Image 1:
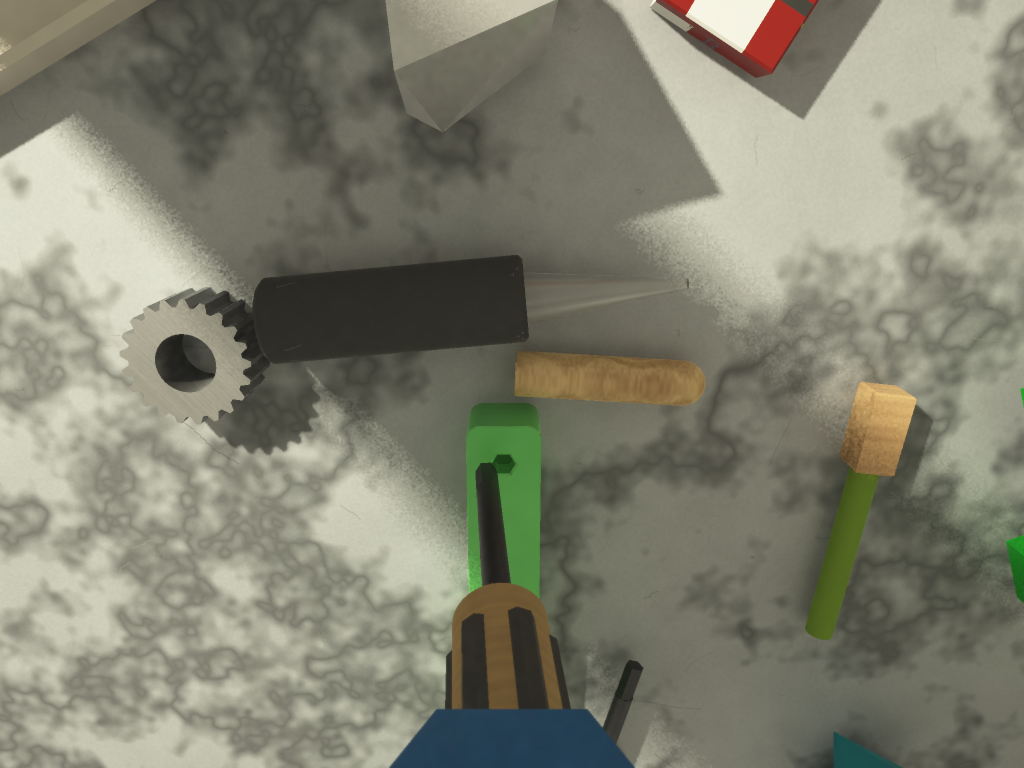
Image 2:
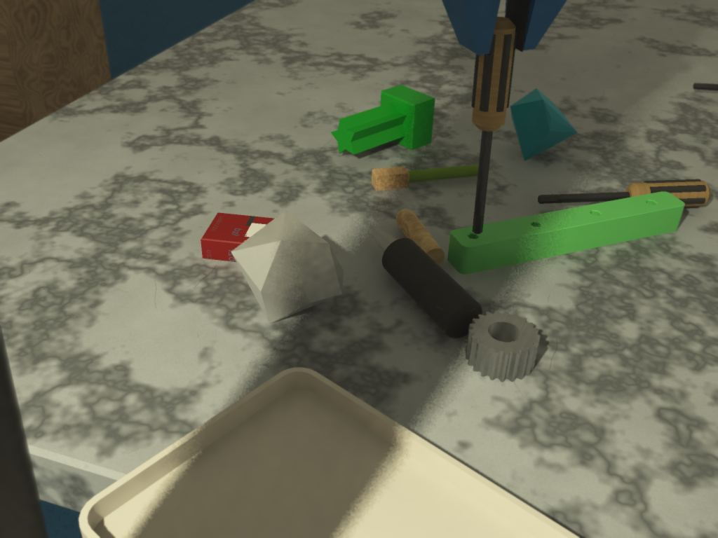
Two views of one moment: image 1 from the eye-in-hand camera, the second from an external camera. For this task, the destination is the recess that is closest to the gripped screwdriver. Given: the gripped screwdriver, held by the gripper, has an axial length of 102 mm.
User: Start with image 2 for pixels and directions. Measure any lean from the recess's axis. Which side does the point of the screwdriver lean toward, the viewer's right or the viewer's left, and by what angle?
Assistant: The viewer's right, 1.7°

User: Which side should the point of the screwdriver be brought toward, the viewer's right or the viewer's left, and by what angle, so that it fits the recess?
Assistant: The viewer's left, 1.7°

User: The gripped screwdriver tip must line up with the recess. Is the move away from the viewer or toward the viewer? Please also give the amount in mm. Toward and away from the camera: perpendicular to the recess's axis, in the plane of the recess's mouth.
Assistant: Away, 4 mm

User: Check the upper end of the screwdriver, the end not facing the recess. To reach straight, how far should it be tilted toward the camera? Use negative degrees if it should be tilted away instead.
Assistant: 3.7°
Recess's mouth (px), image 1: (503, 464)
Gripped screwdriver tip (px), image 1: (486, 470)
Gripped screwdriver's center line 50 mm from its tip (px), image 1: (497, 600)
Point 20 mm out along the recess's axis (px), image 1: (502, 504)
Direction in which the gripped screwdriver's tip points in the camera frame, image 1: [-0.07, -0.32, 0.95]
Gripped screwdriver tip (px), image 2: (477, 232)
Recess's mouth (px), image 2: (473, 235)
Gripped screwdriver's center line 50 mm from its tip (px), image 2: (487, 134)
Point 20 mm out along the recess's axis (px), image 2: (477, 200)
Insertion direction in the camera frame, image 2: [-0.03, 0.83, 0.56]
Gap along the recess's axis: 4 mm
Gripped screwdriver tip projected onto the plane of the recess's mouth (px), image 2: (476, 239)
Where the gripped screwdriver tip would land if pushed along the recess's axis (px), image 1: (486, 463)
